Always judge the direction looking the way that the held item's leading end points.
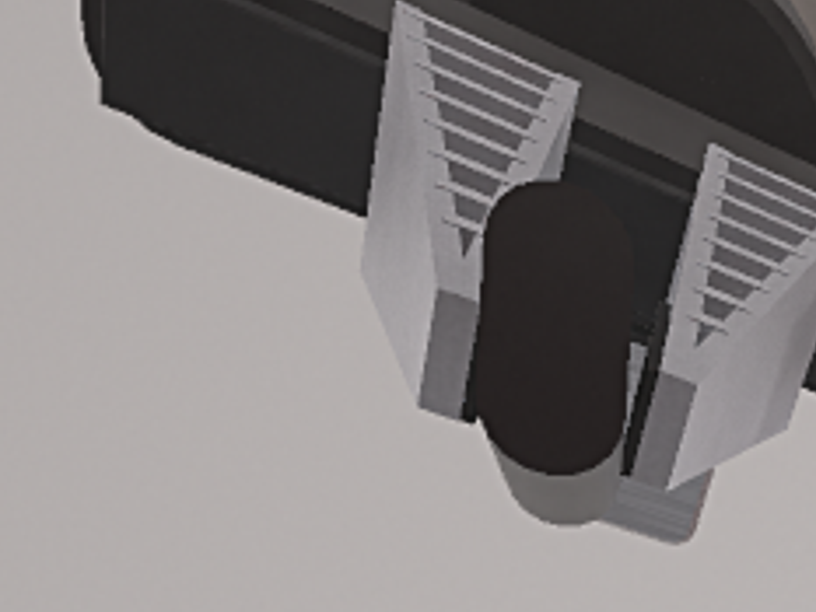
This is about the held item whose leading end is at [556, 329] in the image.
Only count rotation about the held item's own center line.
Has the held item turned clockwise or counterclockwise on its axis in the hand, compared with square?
clockwise
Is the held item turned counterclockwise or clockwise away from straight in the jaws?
clockwise
